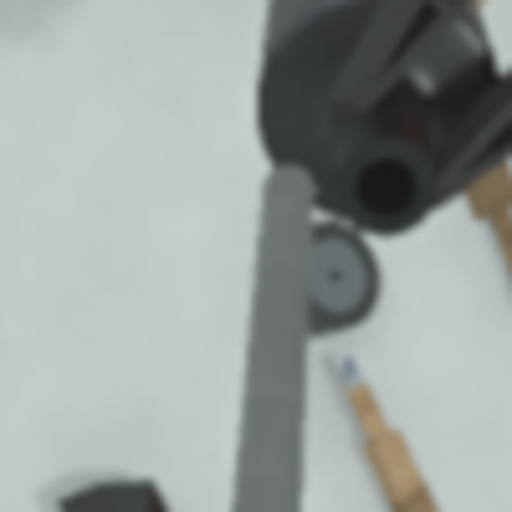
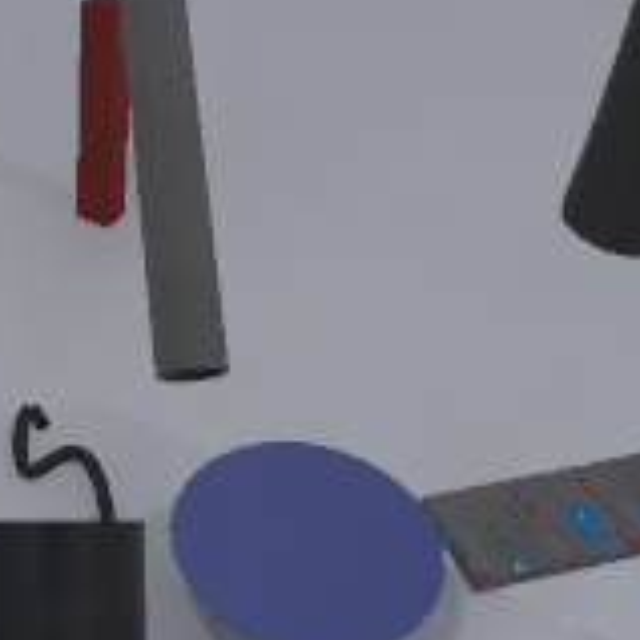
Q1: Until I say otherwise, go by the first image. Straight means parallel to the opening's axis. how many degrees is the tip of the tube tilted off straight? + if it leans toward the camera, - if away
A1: +5°
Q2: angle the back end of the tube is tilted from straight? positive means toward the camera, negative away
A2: -5°
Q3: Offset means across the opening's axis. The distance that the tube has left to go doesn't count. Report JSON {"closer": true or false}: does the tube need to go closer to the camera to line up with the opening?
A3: {"closer": false}
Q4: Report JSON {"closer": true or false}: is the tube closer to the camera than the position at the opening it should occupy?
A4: {"closer": true}
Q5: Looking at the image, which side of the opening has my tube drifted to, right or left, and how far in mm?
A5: Left, 13 mm
